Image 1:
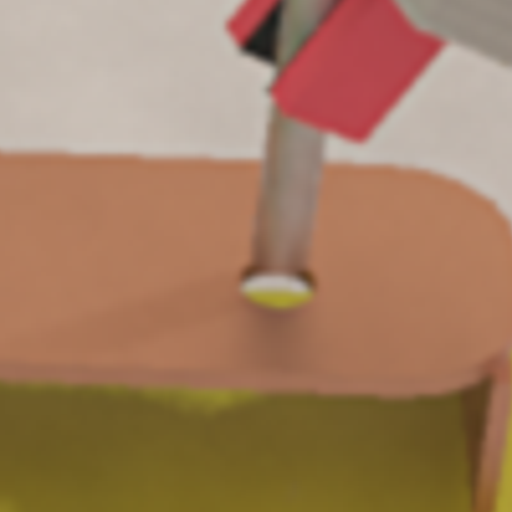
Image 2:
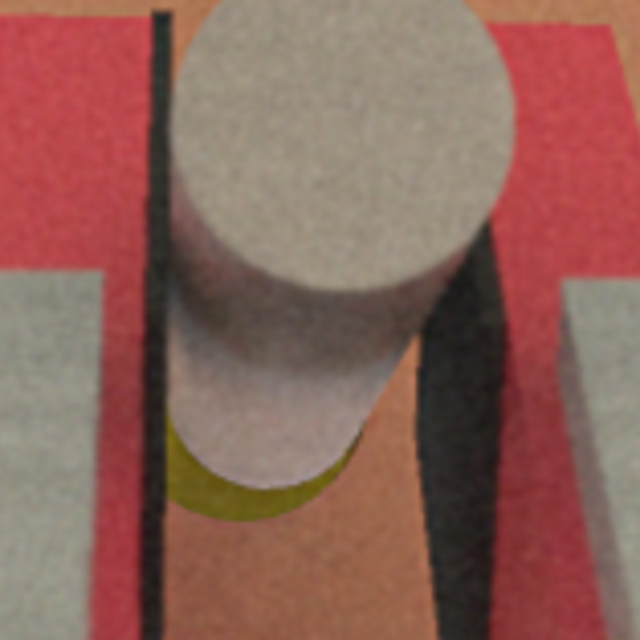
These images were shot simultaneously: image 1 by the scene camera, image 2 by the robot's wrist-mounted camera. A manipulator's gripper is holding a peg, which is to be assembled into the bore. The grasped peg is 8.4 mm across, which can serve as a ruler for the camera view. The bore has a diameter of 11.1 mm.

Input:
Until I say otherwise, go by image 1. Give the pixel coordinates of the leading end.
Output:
(279, 257)
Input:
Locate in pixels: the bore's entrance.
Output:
(278, 281)
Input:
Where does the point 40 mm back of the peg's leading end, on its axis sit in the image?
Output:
(311, 34)
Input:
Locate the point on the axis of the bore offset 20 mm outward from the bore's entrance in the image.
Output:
(289, 169)
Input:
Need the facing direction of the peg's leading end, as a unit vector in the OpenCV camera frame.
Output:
[-0.01, 0.70, 0.71]
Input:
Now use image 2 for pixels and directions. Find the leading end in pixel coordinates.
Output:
(267, 386)
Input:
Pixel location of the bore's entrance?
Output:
(239, 389)
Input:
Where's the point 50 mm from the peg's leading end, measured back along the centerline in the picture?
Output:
(321, 196)
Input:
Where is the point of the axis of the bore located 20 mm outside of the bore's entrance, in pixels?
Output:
(286, 331)
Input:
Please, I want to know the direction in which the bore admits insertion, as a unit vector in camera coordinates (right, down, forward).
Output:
[-0.08, 0.24, 0.97]
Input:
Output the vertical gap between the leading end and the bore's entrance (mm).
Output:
3.7 mm
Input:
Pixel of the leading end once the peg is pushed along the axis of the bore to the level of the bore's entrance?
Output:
(259, 395)
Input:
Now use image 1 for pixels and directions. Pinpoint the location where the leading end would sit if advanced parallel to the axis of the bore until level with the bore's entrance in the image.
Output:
(277, 277)
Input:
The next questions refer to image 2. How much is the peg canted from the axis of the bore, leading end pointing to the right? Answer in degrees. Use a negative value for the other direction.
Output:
4
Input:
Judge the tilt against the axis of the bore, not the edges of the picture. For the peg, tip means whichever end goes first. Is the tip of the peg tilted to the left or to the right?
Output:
The tip is tilted to the right.
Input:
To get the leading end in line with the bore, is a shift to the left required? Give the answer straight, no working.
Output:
Yes
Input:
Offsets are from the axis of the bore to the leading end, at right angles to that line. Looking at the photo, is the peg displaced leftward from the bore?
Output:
No
